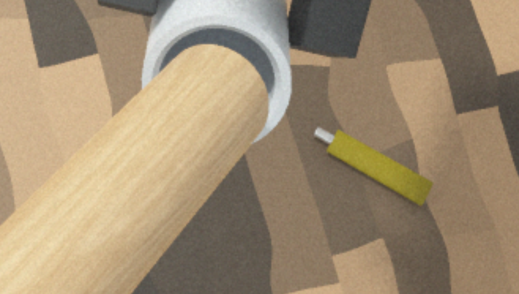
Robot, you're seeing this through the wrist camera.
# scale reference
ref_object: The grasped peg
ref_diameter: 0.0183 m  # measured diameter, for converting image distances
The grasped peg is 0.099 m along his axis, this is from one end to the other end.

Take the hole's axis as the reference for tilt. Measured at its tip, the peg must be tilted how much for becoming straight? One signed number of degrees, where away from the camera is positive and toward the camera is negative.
+2°

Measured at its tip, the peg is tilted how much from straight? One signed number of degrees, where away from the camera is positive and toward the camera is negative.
-2°

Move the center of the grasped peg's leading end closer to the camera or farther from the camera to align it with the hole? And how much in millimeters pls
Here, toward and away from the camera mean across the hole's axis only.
0.1 mm closer

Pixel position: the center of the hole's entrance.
(216, 85)

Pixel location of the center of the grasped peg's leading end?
(216, 97)

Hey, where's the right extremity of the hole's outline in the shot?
(275, 89)

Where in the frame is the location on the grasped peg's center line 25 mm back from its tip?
(150, 169)

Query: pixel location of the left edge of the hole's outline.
(157, 82)

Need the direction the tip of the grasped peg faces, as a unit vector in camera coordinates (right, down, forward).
[0.37, -0.52, 0.77]

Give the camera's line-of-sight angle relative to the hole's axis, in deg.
26

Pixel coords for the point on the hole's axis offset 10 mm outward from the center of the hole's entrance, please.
(214, 113)

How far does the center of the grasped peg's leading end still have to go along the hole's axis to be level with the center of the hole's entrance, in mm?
4.0 mm

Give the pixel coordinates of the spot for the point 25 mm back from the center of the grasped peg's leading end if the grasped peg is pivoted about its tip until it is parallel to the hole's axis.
(212, 175)
